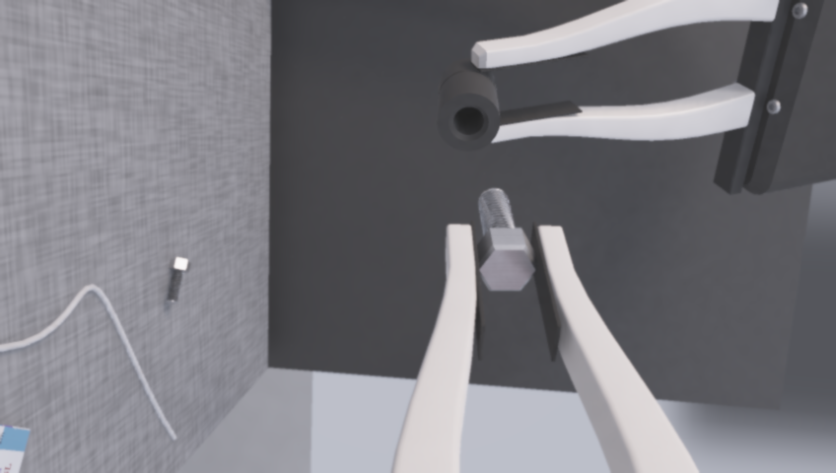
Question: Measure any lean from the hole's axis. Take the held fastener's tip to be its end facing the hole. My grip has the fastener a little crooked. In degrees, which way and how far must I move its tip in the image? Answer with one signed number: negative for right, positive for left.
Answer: -3°
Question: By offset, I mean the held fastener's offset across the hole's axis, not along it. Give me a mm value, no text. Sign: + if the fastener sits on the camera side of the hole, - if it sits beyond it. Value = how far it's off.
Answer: -8.1
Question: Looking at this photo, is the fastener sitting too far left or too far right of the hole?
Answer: It's sitting too far right.
